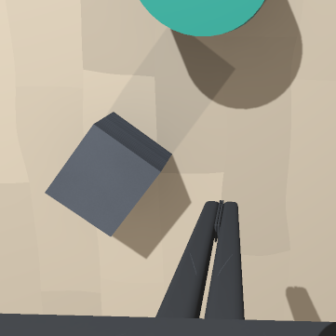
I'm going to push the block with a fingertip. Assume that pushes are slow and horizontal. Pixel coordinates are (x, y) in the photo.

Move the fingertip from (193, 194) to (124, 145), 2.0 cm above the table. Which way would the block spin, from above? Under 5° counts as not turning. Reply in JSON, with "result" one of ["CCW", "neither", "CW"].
{"result": "CCW"}
